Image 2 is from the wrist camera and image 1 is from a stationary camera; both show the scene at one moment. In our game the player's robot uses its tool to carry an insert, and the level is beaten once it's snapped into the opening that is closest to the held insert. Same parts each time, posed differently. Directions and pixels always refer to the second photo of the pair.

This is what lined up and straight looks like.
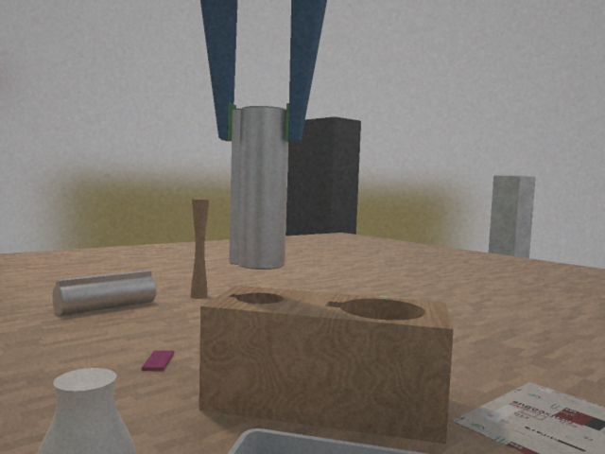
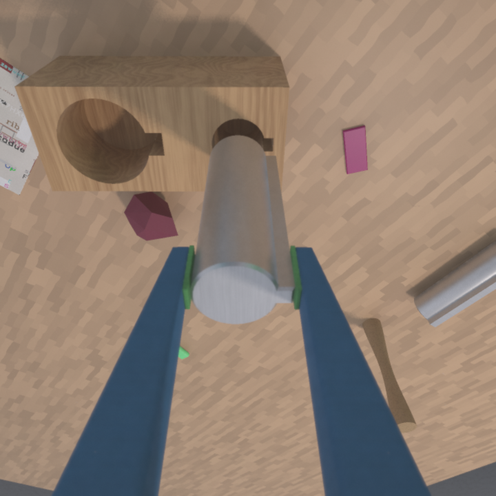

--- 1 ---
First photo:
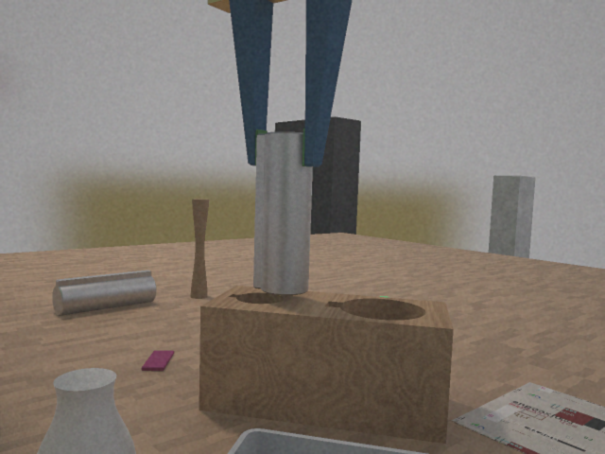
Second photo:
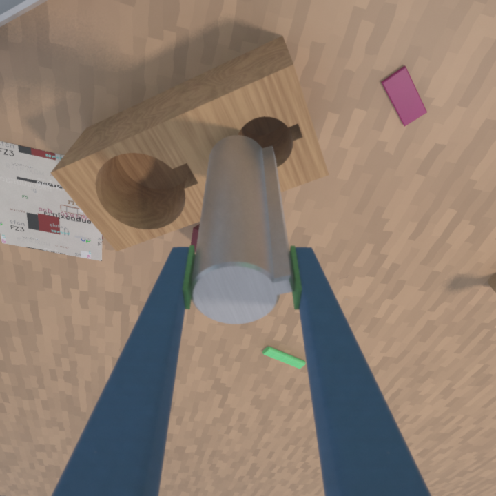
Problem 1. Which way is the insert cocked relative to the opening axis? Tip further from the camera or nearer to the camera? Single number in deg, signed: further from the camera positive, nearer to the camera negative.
0
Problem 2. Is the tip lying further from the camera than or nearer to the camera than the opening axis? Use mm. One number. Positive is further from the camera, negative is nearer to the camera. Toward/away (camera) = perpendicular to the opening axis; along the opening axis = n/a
6.1
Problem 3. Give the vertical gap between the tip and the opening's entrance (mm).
6.2 mm
